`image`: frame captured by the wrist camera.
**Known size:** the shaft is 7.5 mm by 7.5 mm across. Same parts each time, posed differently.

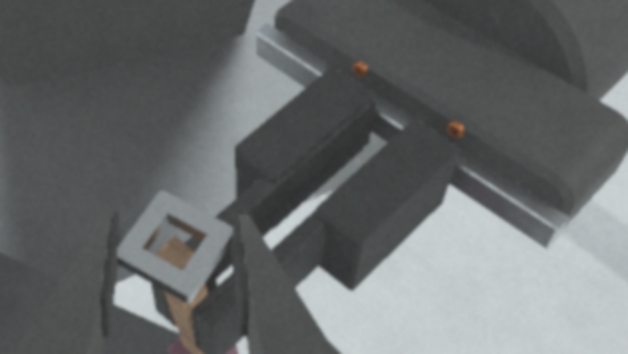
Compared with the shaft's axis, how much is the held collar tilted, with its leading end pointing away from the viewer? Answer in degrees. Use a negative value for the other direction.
+2

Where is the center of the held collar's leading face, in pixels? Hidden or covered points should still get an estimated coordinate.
(174, 250)

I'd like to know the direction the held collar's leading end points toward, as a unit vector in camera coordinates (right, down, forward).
[0.00, 0.51, 0.86]

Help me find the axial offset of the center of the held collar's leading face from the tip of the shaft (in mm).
4.7

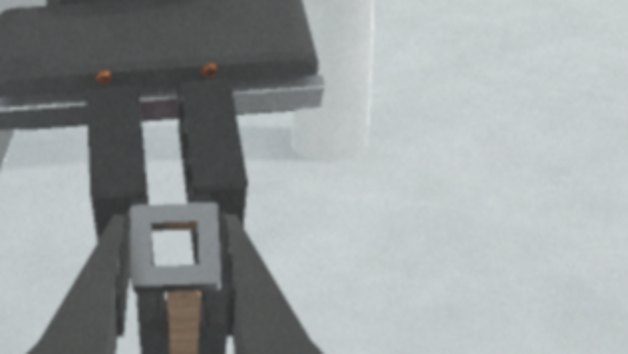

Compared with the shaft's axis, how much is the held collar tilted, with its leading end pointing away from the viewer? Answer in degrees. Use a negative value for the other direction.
+3

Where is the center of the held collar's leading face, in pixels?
(175, 251)

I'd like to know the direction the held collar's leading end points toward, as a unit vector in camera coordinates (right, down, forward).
[0.05, 0.47, 0.88]

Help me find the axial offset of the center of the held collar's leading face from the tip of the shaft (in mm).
13.3

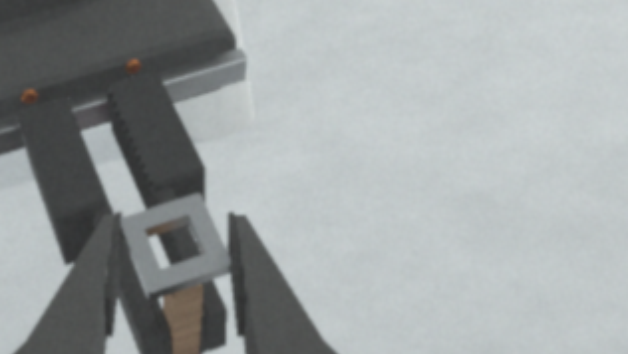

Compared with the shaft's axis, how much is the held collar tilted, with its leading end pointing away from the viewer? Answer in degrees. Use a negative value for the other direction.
0

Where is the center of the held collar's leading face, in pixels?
(175, 250)

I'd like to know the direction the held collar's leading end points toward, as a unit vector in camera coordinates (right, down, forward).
[0.00, 0.51, 0.86]

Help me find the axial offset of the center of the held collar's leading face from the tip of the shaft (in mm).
10.3

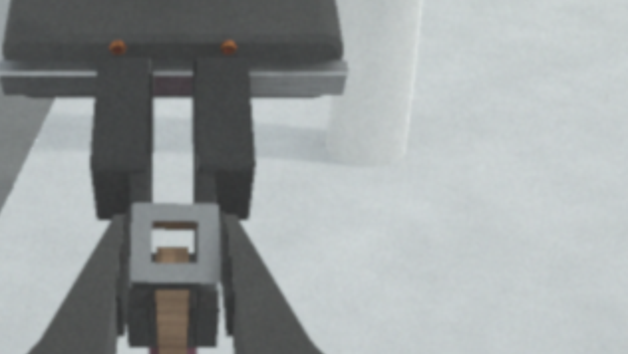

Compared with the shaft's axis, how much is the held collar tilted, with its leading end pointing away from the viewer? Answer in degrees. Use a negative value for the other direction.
+1

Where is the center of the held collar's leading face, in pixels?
(174, 251)

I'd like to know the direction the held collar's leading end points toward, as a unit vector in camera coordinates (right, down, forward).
[-0.04, 0.50, 0.87]

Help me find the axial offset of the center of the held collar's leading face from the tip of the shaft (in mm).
0.7
